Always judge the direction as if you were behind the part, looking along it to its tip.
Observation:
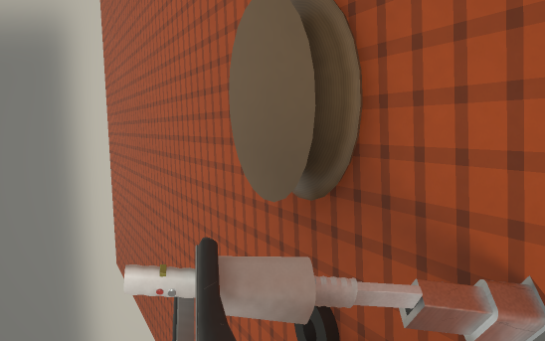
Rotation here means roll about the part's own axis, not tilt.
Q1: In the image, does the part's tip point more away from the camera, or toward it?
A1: Away
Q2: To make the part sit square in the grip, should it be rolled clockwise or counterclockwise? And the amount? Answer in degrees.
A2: 5.5° counterclockwise
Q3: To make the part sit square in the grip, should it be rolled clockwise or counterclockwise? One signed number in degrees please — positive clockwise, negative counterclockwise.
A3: -5.5
